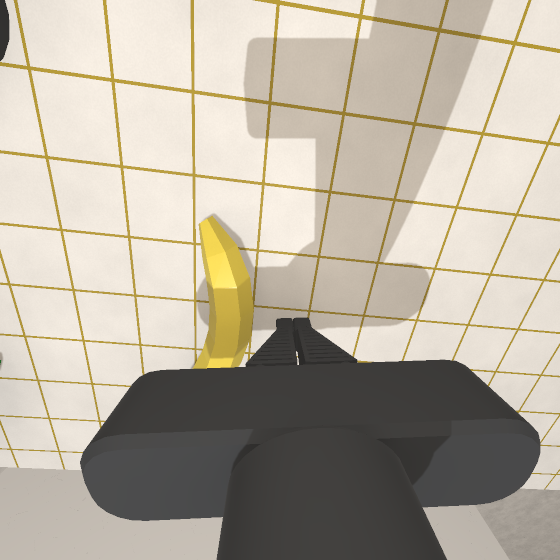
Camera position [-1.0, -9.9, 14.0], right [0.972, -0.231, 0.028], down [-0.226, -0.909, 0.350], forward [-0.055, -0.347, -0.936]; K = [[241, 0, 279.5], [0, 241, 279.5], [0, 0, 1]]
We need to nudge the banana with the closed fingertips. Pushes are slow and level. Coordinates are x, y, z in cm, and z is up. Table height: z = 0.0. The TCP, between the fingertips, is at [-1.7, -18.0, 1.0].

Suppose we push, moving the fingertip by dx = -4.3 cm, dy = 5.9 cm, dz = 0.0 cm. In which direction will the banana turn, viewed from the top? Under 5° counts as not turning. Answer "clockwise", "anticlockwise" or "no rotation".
anticlockwise

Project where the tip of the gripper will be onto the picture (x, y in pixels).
[192, 254]

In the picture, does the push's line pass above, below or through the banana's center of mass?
Above it
